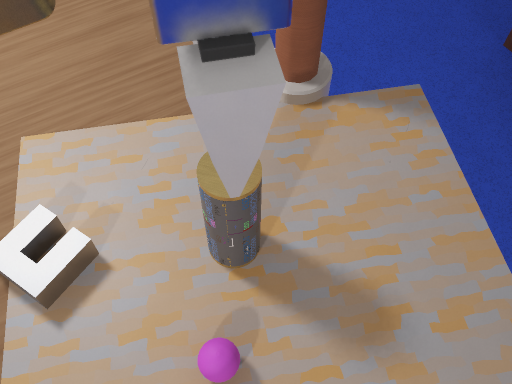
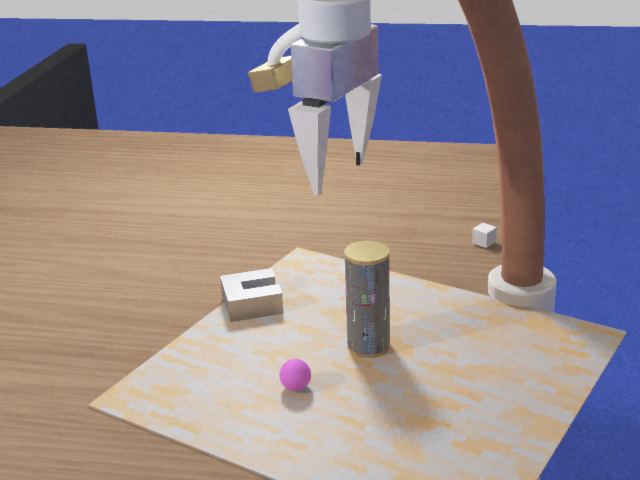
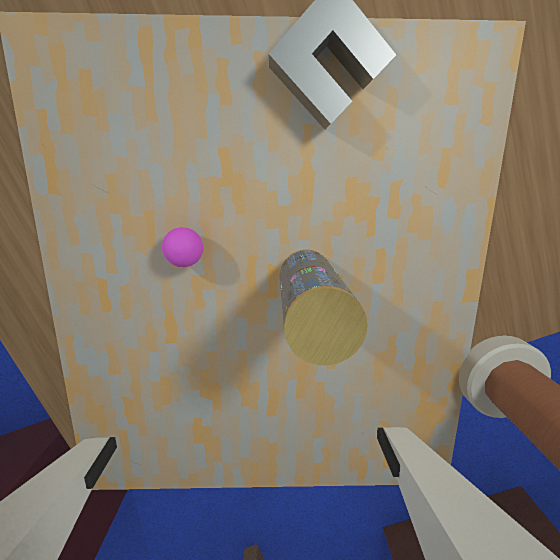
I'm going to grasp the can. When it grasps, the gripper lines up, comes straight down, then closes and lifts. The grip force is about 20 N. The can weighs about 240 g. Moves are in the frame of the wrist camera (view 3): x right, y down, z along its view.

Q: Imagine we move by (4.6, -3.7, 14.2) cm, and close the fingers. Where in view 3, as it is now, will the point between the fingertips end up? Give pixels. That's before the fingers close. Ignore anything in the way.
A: (328, 298)

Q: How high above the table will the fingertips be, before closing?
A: 9.5 cm

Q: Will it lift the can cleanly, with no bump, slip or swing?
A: Yes.

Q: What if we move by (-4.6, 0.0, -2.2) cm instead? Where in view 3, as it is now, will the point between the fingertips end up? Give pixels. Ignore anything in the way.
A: (62, 475)

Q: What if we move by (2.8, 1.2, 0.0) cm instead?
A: (334, 472)
